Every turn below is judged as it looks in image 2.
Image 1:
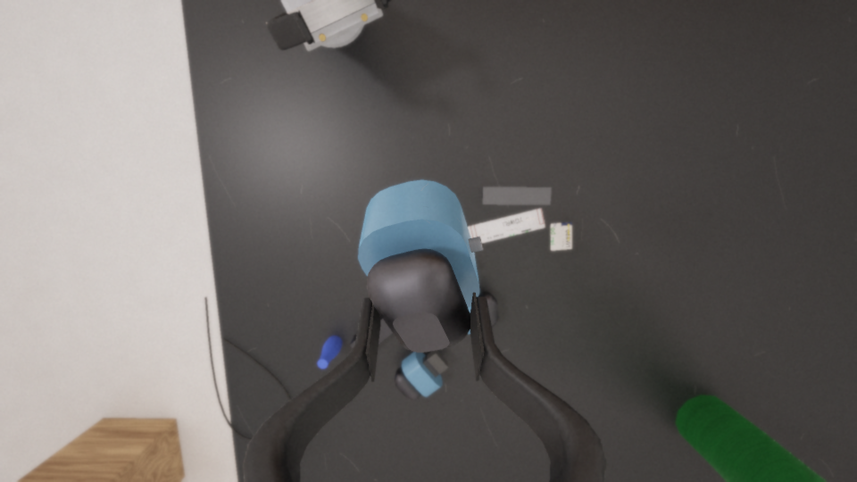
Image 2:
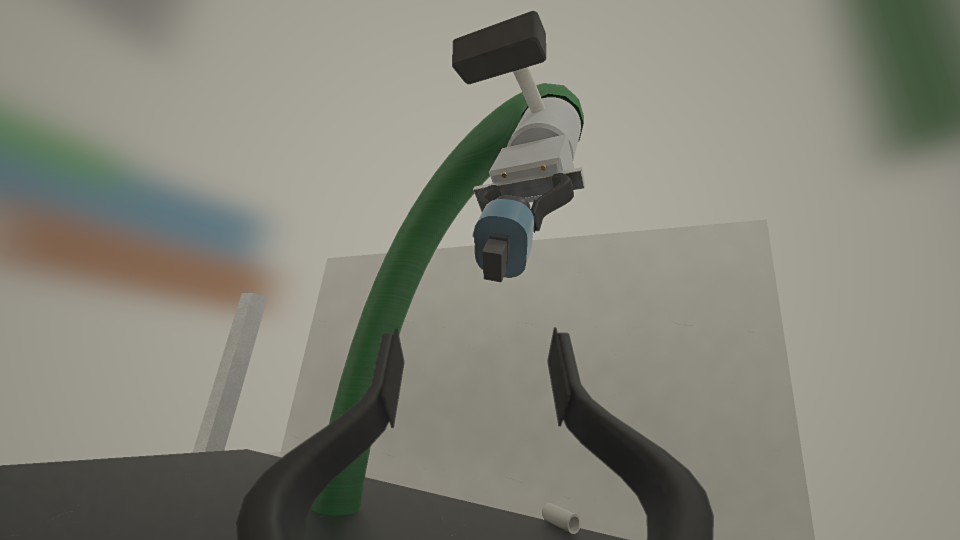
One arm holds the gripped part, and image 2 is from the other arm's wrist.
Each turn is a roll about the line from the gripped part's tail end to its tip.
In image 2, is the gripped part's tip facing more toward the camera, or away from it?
Toward
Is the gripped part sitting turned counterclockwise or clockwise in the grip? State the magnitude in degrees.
Clockwise, 18°
